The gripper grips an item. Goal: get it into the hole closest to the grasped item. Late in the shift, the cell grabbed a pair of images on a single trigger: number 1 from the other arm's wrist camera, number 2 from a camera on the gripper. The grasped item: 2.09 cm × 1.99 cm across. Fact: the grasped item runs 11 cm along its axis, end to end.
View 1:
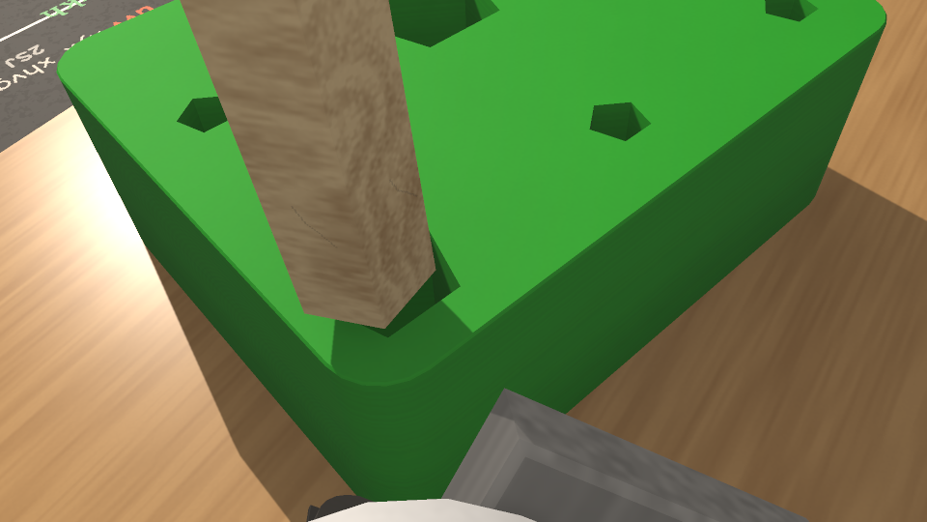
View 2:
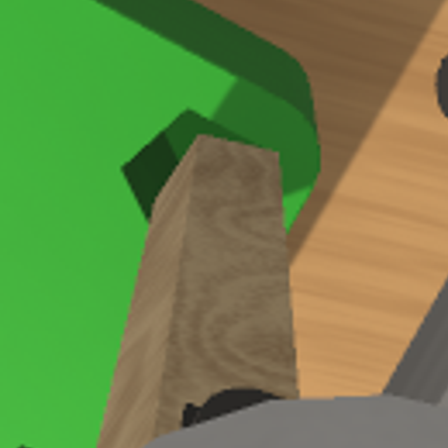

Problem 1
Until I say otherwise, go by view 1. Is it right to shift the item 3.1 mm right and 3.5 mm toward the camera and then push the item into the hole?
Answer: Not yet. That move goes the wrong way. Swing the item's rear end 3° right, pivoting on its tip. Roll it 14° clockwise, as seen from its rear end. Shift the item 3.1 mm right and 3.5 mm away from the camera. Then push it straight in.
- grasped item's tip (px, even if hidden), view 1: (366, 279)
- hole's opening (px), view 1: (385, 275)
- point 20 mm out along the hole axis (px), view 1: (369, 185)
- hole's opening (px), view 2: (197, 182)
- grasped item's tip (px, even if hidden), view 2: (225, 192)
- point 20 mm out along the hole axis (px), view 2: (188, 219)
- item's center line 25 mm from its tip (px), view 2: (221, 250)
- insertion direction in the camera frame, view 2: [-0.11, -0.15, 0.98]
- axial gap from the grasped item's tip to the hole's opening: 3.9 mm
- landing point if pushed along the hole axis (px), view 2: (226, 186)
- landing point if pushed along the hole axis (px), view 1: (369, 295)
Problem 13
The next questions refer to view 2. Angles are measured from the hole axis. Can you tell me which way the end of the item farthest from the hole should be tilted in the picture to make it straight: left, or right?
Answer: Left
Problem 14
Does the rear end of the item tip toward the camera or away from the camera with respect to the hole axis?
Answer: away
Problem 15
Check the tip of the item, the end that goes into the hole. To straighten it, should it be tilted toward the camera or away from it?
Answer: Away from it
